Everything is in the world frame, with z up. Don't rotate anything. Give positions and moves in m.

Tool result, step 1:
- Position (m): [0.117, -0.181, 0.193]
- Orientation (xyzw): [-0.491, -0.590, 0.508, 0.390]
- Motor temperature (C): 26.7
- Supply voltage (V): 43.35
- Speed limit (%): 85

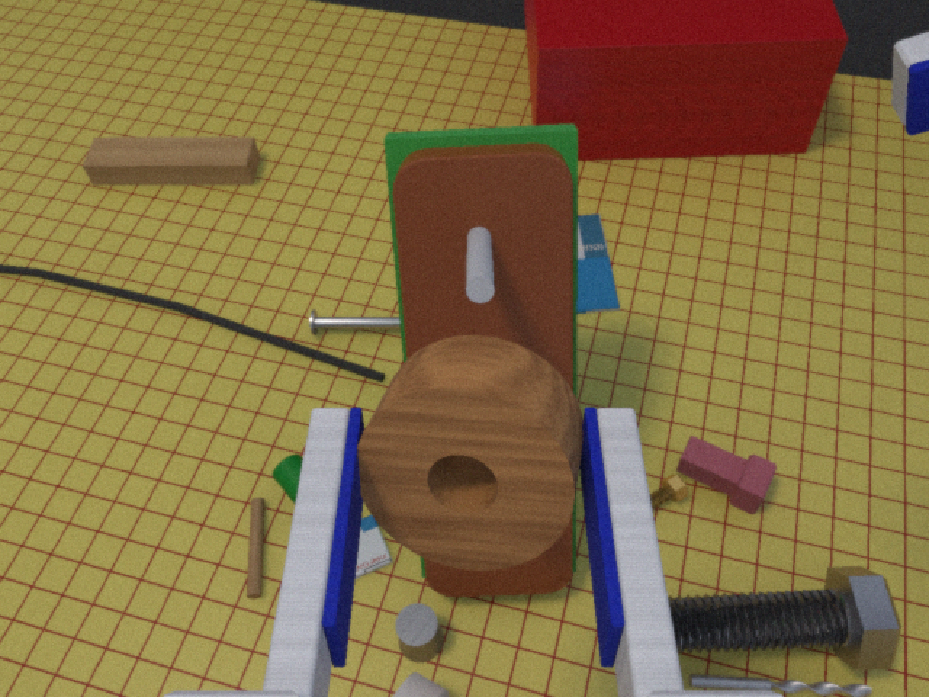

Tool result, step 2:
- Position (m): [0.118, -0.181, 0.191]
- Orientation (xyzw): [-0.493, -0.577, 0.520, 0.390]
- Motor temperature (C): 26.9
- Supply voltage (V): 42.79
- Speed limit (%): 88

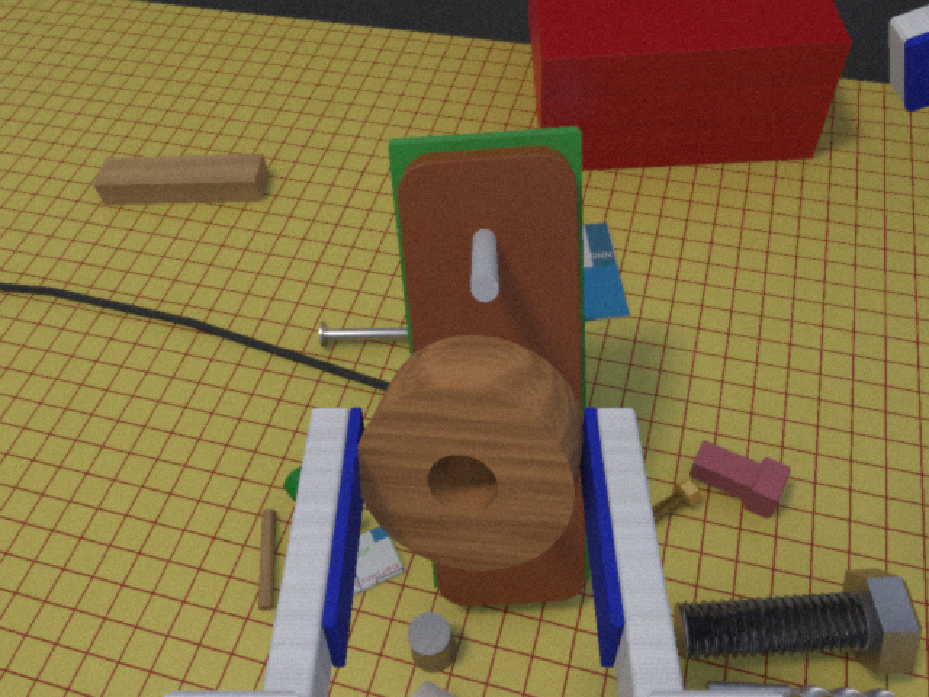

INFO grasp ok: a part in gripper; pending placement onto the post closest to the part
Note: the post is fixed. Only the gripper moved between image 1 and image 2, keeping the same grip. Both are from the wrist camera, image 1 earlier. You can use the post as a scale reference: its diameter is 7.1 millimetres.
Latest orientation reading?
[-0.493, -0.577, 0.520, 0.390]
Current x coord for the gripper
0.118
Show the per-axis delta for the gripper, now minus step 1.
[0.001, 0.000, -0.002]
